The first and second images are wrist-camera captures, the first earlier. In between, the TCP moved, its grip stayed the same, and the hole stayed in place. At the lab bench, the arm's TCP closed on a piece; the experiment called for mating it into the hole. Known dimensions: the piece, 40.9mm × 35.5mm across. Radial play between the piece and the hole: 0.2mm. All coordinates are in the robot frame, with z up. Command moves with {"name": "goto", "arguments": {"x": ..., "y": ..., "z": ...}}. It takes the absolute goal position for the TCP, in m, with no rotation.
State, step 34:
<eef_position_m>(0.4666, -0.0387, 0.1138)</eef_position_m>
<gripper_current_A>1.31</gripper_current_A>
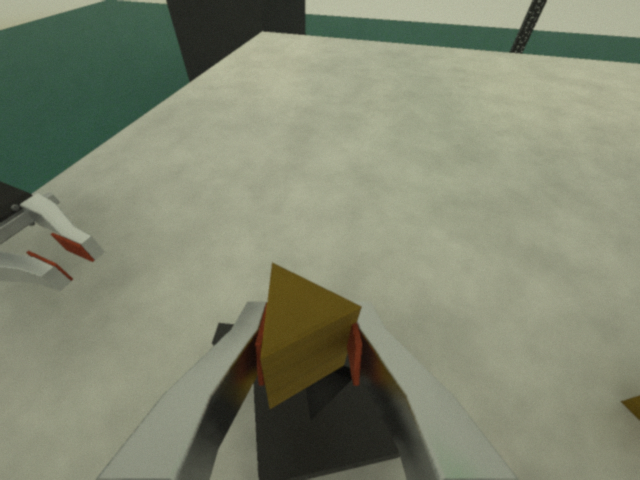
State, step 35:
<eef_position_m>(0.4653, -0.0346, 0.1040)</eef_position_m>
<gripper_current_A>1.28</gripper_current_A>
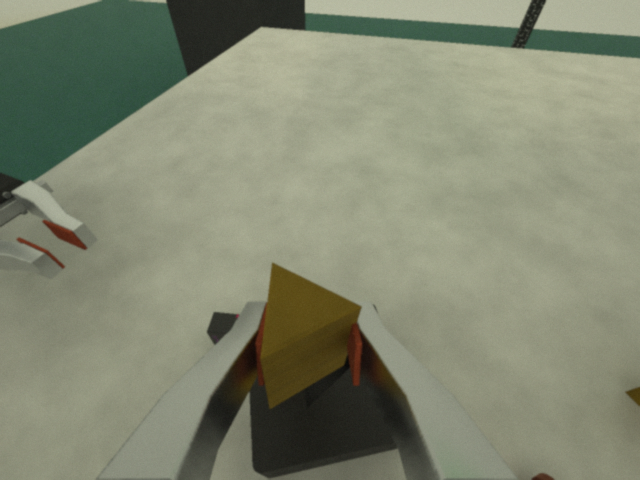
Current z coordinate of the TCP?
0.1040 m
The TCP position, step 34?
(0.4666, -0.0387, 0.1138)
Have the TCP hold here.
{"name": "goto", "arguments": {"x": 0.4653, "y": -0.0346, "z": 0.1040}}
